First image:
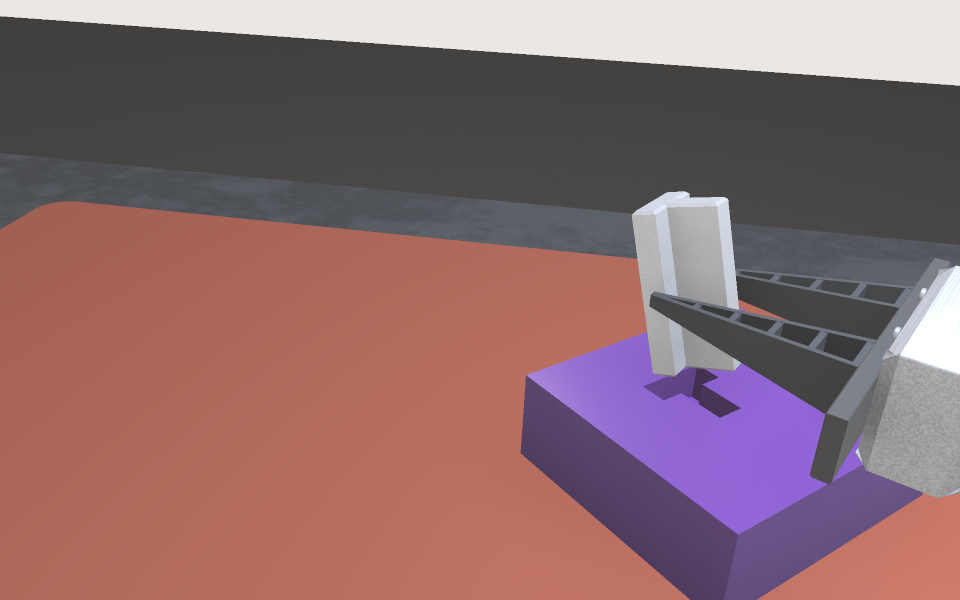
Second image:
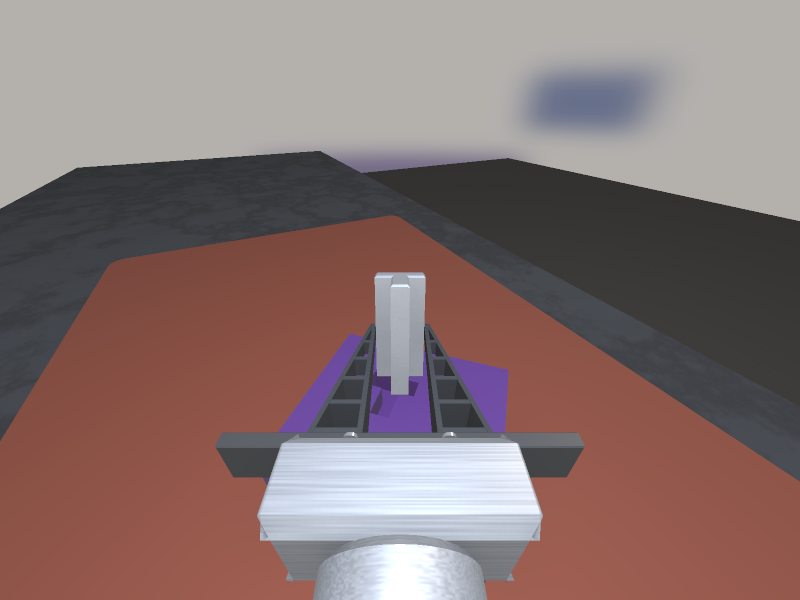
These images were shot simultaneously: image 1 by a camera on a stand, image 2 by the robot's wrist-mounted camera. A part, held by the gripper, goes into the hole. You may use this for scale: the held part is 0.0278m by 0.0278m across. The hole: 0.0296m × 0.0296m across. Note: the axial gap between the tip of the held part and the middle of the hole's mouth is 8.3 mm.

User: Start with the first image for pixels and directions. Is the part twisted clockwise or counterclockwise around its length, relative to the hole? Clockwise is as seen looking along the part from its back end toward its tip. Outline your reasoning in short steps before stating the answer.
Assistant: Across its tip, its midline runs from [672, 361] to [736, 367]
Matched to the hole, that would run from [678, 357] to [730, 372]
So it's rolled about 19° counterclockwise
Answer: counterclockwise
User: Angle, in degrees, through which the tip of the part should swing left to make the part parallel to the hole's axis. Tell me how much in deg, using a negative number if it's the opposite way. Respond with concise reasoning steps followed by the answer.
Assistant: Tip at [703, 364]
50 mm back along its center line: [688, 236]
If it were straight, that would be at [725, 241]
The difference has a component of 37.2 px left
At about 2.92 px/mm, that's 37.2 / 2.92 = 12.7 mm
Its back end leans asin(12.7 / 50) = 15° that way, so its tip points right
Answer: 15
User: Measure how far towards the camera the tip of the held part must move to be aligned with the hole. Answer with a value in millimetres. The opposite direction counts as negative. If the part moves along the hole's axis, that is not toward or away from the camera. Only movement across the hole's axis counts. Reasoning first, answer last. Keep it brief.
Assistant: The first image: tip at [703, 364], hole at [699, 393]
The second image: tip at [399, 382], hole at [388, 395]
Let g be the gap along the axis, d the offset away from the first image's camera, and s the offset to the right in the first image
s ≈ -0.4 mm
In the first image it looks 11.0 mm out along the axis: 0.85 g + 0.53 d = 11.0
In the second image it looks 7.1 mm across the axis (right is positive): 0.96 d + 0.27 s = 7.1
Solving: g = 8.3 mm, d = 7.5 mm
Answer: 7.5
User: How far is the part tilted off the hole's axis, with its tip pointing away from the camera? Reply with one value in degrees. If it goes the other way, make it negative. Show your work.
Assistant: If it were straight, the part would be seen about 60° from end-on
It's seen about 66° from end-on
Its back end leans 66 - 60 = 6° farther from the camera, so its tip points closer to the camera
Answer: -6
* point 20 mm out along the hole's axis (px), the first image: [707, 347]
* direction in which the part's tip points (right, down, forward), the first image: [0.18, 0.94, 0.30]
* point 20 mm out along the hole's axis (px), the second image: [387, 371]
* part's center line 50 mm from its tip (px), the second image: [400, 301]
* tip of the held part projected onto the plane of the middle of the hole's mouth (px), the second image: [399, 391]
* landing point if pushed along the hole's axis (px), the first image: [700, 383]
